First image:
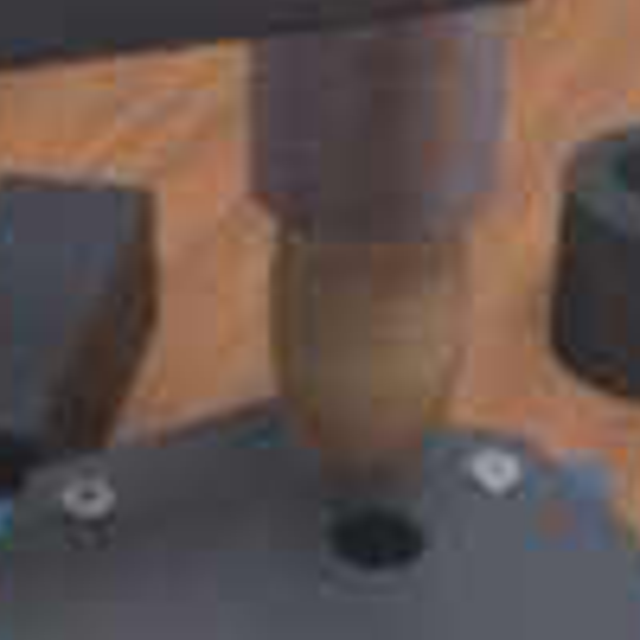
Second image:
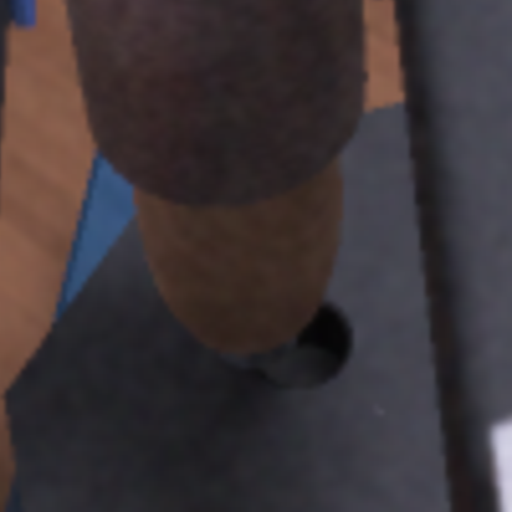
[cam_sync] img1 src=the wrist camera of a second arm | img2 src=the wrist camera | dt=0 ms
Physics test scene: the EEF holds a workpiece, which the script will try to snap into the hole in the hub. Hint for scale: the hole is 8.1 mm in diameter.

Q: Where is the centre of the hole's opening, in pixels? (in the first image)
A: [378, 539]
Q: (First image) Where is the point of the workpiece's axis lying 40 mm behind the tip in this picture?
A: [375, 93]
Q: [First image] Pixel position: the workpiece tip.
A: [363, 491]
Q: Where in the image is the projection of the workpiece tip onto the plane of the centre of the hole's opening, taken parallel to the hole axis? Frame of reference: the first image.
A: [362, 516]
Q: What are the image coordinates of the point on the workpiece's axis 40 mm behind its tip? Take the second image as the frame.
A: [218, 19]
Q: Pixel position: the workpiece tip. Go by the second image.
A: [255, 329]
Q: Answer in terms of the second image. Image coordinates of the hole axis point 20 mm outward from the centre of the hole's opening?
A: [288, 200]
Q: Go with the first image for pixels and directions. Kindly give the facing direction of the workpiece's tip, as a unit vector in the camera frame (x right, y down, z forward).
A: [-0.01, 0.81, 0.59]
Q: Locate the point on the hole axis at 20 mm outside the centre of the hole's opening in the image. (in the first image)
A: [385, 355]
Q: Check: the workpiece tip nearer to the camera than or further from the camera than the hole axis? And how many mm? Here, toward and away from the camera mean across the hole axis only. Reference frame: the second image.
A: nearer, 0.1 mm
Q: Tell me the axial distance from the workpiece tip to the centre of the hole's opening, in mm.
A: 2.9 mm
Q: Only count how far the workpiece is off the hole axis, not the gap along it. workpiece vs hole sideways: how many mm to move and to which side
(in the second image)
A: 3.7 mm, right
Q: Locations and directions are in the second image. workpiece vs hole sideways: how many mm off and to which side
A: 3.7 mm, left
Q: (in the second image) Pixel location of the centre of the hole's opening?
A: [301, 341]
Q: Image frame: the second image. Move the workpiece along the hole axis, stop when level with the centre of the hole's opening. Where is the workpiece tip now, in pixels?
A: [257, 348]
